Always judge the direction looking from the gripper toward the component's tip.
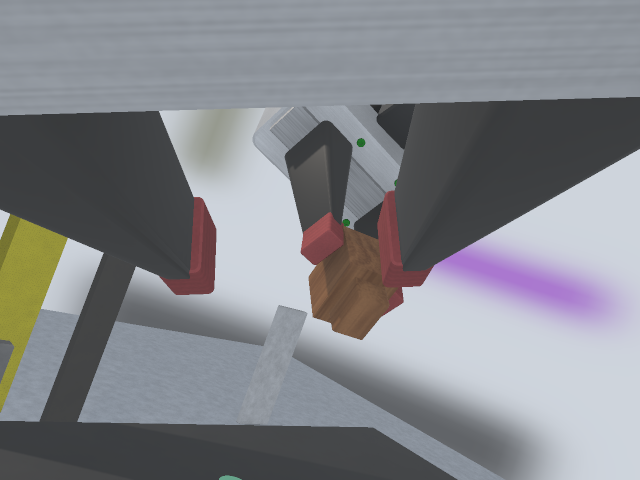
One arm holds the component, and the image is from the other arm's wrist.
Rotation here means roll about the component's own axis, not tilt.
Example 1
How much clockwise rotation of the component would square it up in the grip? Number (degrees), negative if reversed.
-19
